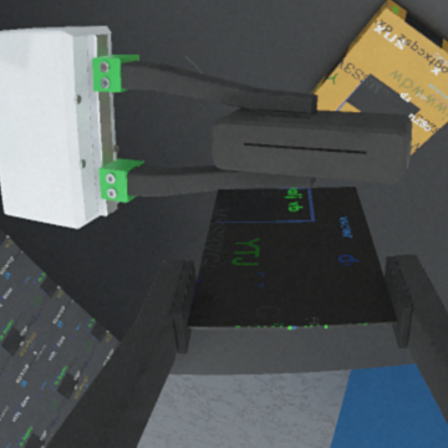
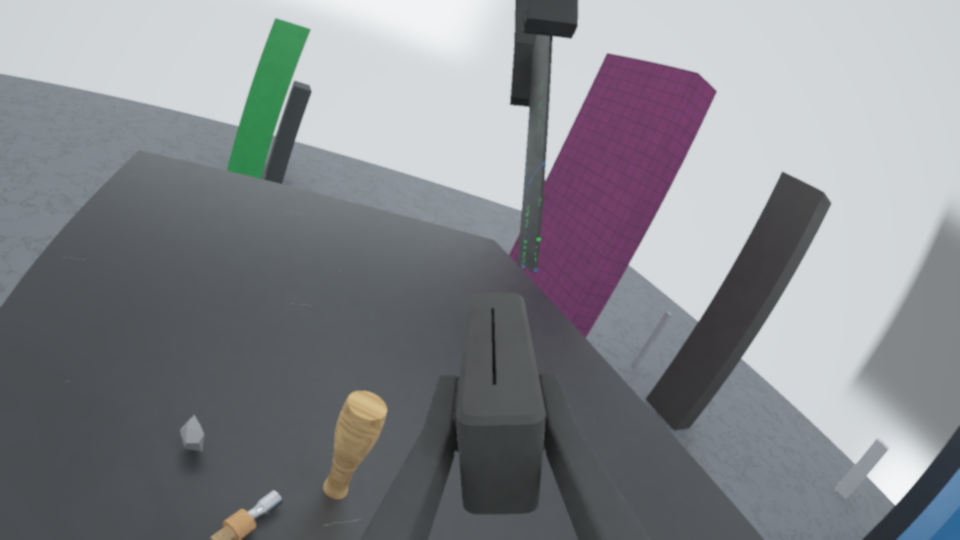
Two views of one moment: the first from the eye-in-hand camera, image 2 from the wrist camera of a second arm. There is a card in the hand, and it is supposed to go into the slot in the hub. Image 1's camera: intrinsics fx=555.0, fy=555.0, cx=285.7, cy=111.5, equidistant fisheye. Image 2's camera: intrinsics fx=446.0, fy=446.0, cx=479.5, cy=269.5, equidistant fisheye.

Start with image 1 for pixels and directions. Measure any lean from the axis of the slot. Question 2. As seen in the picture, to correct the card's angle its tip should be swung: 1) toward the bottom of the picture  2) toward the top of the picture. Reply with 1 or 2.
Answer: 1

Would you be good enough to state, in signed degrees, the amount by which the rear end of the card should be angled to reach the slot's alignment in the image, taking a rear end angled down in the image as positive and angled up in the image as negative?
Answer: -6.1°

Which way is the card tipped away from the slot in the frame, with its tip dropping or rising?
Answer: rising

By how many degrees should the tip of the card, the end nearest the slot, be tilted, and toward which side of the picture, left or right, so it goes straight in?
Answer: 16.4° to the right

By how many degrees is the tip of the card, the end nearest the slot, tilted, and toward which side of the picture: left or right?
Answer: 16.4° to the left

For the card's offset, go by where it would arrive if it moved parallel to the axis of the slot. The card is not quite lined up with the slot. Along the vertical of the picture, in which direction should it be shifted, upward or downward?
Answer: Upward

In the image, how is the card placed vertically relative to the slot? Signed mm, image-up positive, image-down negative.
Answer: -10 mm
